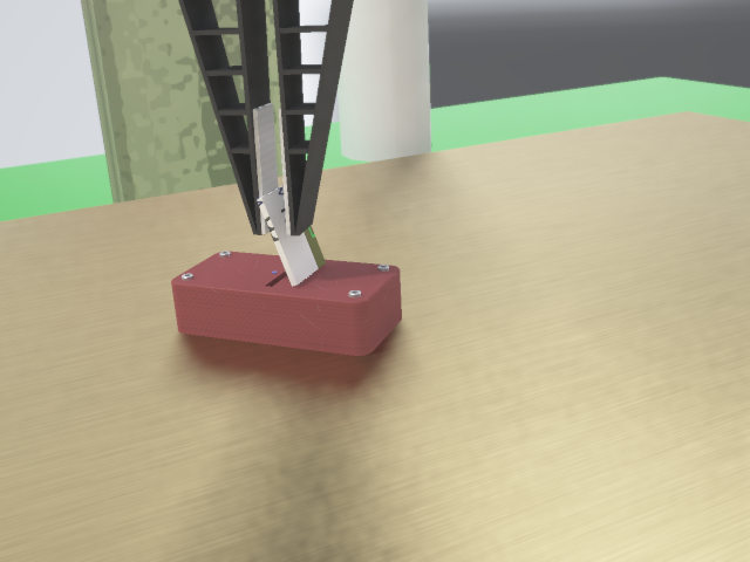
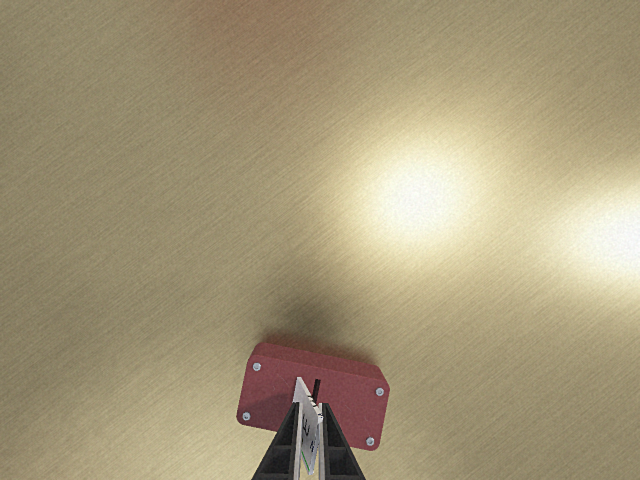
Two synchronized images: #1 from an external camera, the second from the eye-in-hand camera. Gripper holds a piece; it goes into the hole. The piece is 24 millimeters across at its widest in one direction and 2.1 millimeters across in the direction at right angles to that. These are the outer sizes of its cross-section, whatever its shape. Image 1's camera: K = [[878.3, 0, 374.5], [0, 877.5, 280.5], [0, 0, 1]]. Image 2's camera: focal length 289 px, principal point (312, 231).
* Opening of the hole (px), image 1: (285, 274)
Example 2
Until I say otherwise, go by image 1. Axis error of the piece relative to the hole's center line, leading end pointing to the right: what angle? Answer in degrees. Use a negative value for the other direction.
16.8
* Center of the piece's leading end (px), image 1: (309, 274)
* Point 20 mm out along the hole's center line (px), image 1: (280, 220)
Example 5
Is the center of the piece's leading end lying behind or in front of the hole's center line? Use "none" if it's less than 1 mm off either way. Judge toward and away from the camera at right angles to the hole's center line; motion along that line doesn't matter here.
In front
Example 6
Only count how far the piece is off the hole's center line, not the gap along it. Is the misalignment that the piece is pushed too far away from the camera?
No
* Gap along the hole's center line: 1 mm
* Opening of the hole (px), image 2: (313, 403)
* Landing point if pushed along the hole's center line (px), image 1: (309, 276)
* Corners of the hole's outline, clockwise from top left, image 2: (315, 378), (320, 379), (311, 427), (305, 426)
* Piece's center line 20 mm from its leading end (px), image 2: (306, 426)
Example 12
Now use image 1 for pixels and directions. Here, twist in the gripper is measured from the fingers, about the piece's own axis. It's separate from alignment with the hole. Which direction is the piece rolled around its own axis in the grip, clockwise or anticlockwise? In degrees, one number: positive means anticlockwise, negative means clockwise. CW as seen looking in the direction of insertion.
-9.8
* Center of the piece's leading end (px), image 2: (294, 400)
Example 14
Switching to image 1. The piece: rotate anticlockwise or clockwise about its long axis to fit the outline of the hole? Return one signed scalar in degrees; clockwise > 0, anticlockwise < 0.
1.3
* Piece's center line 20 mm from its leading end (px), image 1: (288, 221)
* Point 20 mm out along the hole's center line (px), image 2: (313, 428)
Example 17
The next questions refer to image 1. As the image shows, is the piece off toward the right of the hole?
Yes
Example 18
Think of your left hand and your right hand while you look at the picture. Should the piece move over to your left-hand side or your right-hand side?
It should move over to the left-hand side.
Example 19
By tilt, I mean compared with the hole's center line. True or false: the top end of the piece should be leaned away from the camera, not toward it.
False
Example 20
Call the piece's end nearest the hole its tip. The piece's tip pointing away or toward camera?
toward
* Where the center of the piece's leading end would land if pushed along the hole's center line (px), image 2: (294, 399)
